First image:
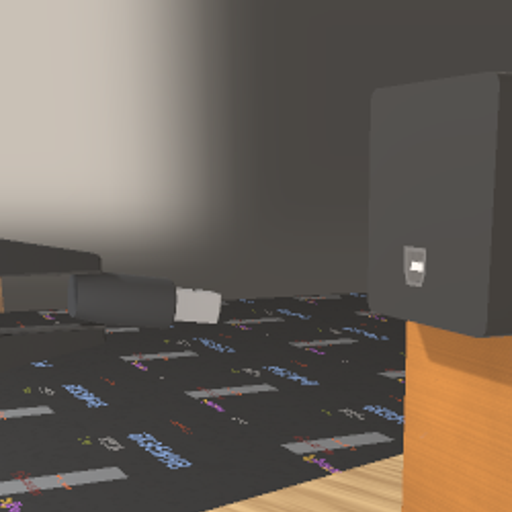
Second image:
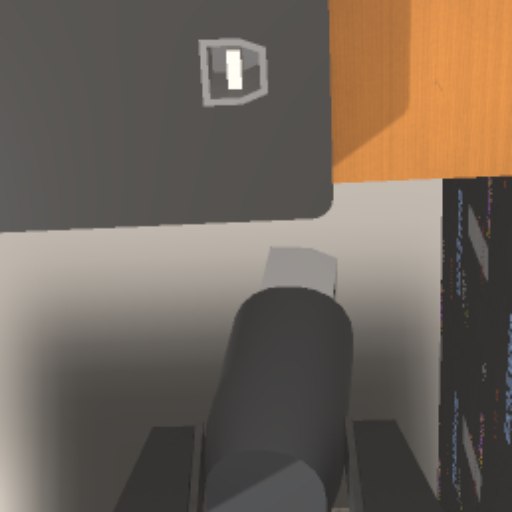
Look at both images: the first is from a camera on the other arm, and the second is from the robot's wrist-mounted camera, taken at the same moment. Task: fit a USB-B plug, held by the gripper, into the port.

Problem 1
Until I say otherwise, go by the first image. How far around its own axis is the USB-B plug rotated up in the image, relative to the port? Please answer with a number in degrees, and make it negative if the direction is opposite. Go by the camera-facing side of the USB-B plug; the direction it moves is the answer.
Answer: -0.8
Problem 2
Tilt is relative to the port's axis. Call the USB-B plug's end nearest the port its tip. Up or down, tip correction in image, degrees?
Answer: Up 7.4°
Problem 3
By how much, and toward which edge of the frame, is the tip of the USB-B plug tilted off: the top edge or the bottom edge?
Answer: 7.4° toward the bottom edge
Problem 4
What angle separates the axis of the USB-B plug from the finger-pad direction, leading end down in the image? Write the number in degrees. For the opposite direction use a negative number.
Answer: 7.4
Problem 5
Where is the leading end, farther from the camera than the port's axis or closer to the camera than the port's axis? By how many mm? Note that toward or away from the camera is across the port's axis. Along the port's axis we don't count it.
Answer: 5.1 mm farther
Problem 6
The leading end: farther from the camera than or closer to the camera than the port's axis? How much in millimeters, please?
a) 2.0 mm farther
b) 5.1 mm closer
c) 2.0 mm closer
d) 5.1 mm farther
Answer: d
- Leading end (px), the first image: [214, 307]
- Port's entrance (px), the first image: [414, 266]
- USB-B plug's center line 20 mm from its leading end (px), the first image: [136, 300]
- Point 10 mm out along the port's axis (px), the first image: [382, 267]
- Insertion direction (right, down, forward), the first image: [0.89, -0.14, 0.44]
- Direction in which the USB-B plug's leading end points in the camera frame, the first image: [0.88, -0.01, 0.47]
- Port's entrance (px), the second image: [234, 71]
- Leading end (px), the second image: [304, 278]
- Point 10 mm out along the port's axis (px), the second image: [232, 95]
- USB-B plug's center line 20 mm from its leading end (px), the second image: [285, 389]
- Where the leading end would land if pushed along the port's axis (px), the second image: [290, 94]
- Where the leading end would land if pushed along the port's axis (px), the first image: [406, 297]
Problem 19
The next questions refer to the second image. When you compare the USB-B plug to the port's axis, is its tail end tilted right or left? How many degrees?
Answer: 7.4° left
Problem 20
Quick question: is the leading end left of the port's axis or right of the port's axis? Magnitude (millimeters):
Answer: 8.7 mm right
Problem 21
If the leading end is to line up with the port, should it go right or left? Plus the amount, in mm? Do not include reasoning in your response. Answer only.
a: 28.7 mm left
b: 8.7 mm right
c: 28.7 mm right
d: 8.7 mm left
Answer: d
